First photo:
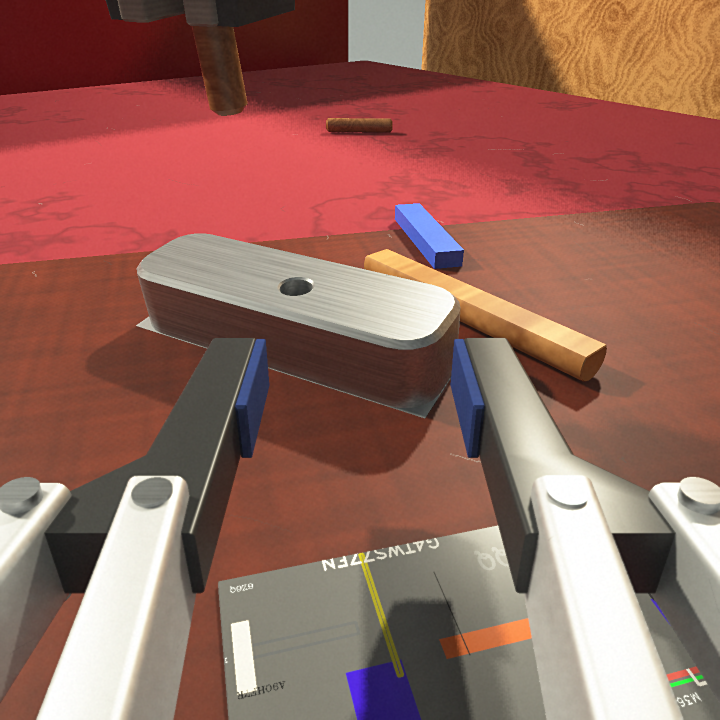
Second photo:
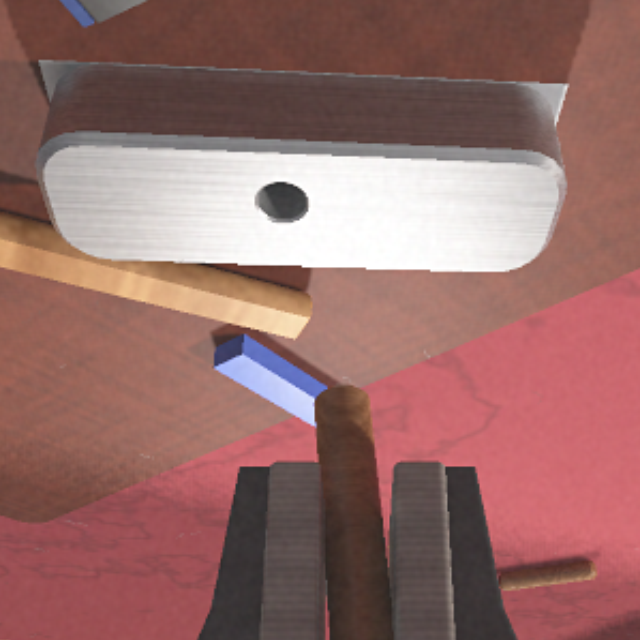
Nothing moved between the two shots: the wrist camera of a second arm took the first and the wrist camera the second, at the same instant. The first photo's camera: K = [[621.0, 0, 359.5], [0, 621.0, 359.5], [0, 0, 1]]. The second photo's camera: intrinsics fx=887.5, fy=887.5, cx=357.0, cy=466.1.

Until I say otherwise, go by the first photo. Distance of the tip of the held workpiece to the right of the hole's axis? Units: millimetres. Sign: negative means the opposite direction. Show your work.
Leading end at [230, 112], hole at [296, 286]
Gap along the axis ≈ 42.5 mm
Pushed straight in, it lands at [256, 283]
Its miss has a component of 39.0 px left
Scale that way ≈ 3.94 px/mm
Offset = 39.0 / 3.94 = 9.9 mm
Answer: -9.9

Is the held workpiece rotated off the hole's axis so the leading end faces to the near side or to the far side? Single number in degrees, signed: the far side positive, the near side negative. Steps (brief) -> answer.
Leading end at [230, 112]
10 mm back along its center line: [219, 61]
If it were straight, that would be at [222, 62]
The difference has a component of 0.4 px to the far side
At about 1.02 px/mm, that's 0.4 / 1.02 = 0.4 mm
Its tail end leans asin(0.4 / 10) = 2° that way, so its leading end points to the near side
Answer: -2

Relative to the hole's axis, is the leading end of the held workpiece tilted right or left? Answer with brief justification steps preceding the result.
Leading end at [230, 112]
10 mm back along its center line: [219, 61]
If it were straight, that would be at [222, 62]
The difference has a component of 2.6 px left
At about 4.91 px/mm, that's 2.6 / 4.91 = 0.5 mm
Its tail end leans asin(0.5 / 10) = 3° that way, so its leading end points right
Answer: right

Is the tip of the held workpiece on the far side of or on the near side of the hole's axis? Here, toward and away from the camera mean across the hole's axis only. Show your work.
The first photo: leading end at [230, 112], hole at [296, 286]
The second photo: leading end at [341, 394], hole at [281, 203]
Let g be the gap along the axis, d the offset away from the first photo's camera, and s the offset to the right in the first photo
s ≈ -9.9 mm
In the first photo it looks 38.4 mm out along the axis: 0.87 g + 0.5 d + 0.02 s = 38.4
In the second photo it looks 9.8 mm across the axis (right is positive): 0.65 d - 0.76 s = 9.8
Solving: g = 42.4 mm, d = 3.5 mm
Answer: far side
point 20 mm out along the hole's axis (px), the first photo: [287, 212]
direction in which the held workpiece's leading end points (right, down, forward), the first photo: [0.09, 0.81, 0.57]
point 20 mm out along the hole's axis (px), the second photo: [278, 291]
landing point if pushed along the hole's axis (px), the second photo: [340, 190]

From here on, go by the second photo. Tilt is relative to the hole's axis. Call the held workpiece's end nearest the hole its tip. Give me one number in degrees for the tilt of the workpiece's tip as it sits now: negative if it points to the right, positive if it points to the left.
+4°

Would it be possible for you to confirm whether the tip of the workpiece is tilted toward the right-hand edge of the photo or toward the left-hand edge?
It is tilted toward the left-hand edge.
